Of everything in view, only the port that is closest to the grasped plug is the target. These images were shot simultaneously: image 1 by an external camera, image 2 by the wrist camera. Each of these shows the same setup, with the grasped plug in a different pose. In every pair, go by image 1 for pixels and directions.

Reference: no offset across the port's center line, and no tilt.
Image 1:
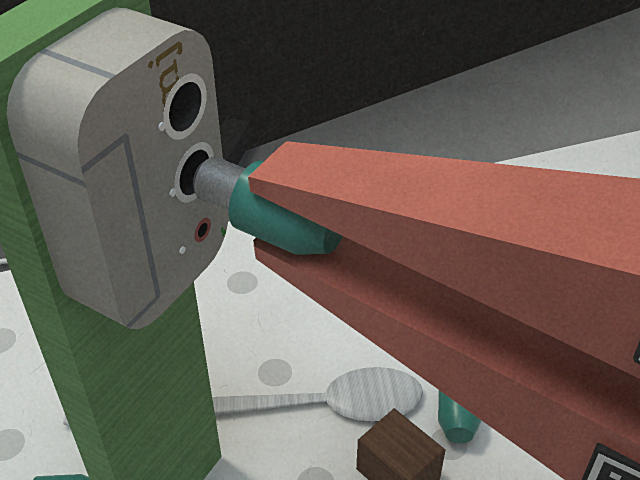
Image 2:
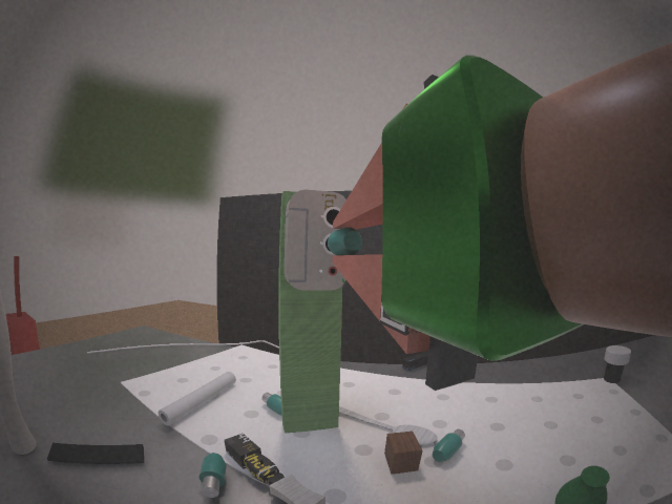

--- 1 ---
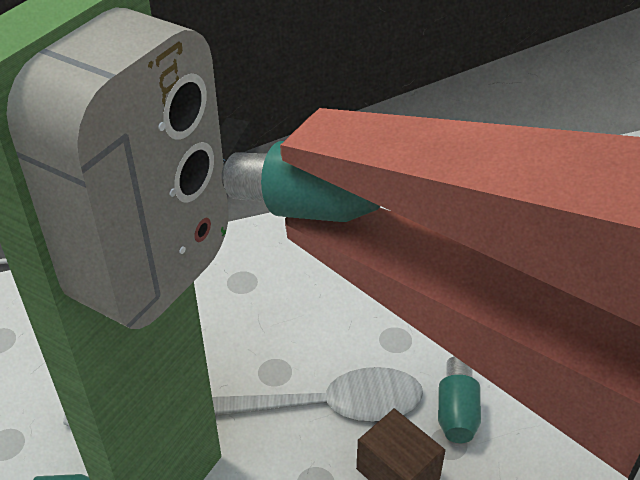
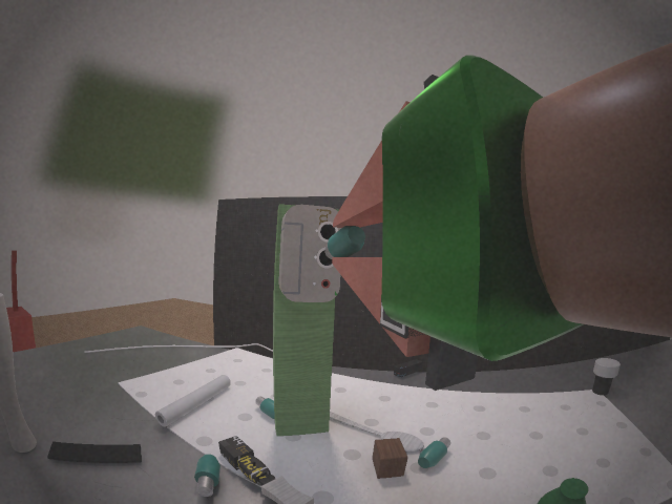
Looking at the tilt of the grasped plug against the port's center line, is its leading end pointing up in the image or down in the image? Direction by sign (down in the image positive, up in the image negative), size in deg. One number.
+15
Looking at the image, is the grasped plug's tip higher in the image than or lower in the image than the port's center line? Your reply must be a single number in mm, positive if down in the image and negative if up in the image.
-2.6
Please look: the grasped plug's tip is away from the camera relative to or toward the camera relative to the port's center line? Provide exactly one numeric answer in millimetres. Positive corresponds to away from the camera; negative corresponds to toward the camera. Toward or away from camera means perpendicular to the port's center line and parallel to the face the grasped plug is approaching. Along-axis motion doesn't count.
-2.9
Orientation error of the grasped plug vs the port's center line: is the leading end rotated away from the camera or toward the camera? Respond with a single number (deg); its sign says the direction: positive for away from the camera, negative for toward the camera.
+6
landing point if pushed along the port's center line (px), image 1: (192, 160)
